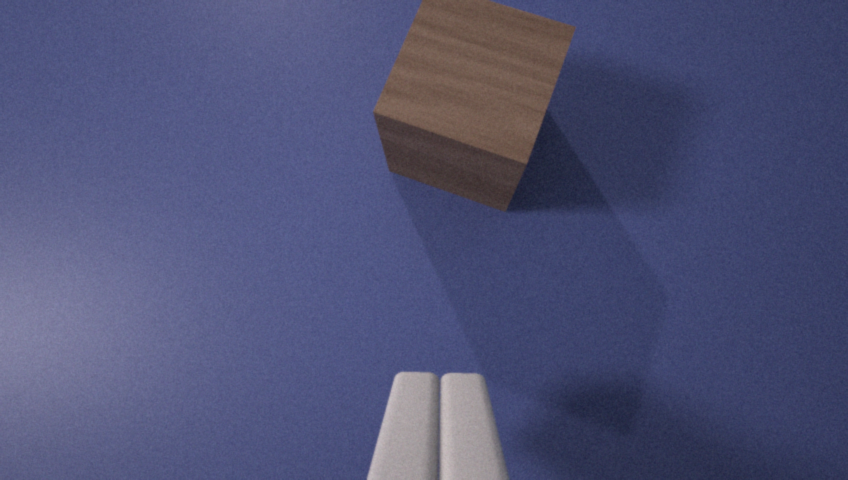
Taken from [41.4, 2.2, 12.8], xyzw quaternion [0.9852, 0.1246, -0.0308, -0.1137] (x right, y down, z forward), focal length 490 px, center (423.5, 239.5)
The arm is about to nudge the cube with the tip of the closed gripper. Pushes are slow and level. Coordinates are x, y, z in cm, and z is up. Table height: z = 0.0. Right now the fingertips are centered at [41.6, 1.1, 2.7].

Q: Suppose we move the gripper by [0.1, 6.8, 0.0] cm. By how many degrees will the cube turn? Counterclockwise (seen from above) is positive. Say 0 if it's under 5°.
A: 37
